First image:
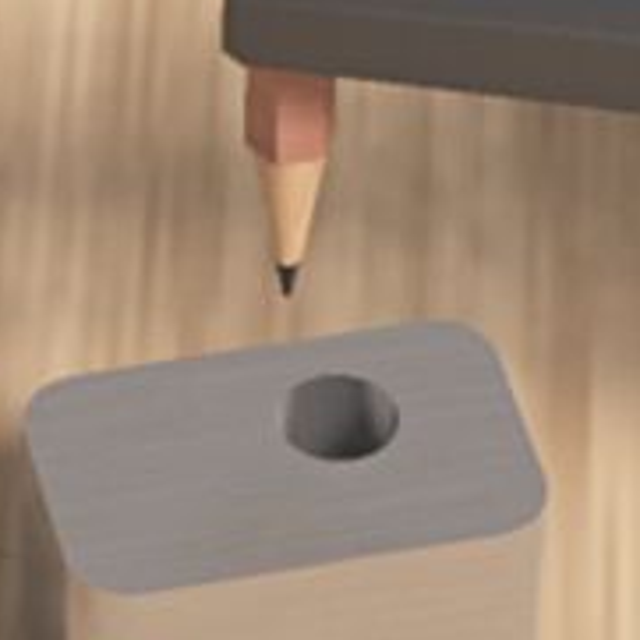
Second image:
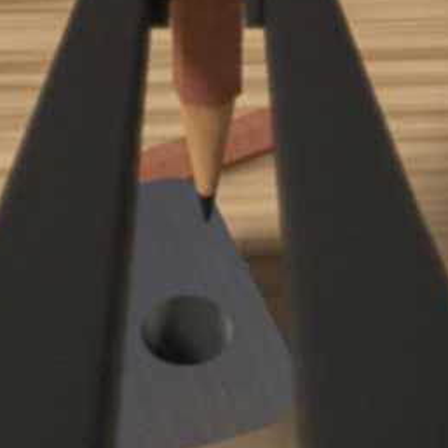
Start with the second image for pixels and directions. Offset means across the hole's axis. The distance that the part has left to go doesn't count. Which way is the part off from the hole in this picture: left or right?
right
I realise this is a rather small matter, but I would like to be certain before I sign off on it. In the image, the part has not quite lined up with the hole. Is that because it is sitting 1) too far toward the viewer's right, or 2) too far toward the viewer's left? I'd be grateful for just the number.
1
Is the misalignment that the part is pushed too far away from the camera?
Yes
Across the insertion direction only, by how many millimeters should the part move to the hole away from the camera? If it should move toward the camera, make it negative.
-5.6 mm
